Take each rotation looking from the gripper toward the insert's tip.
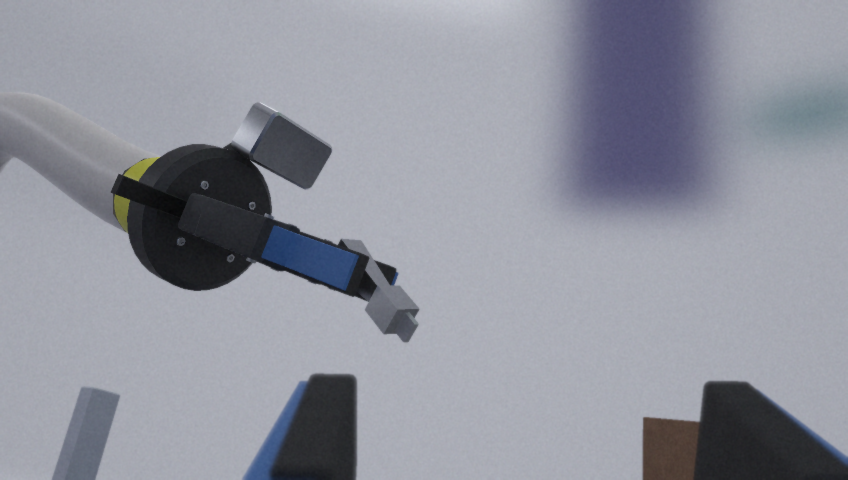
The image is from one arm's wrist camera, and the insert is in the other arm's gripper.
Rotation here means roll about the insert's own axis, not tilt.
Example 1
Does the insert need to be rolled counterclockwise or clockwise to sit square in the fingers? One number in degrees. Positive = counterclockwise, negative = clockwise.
16
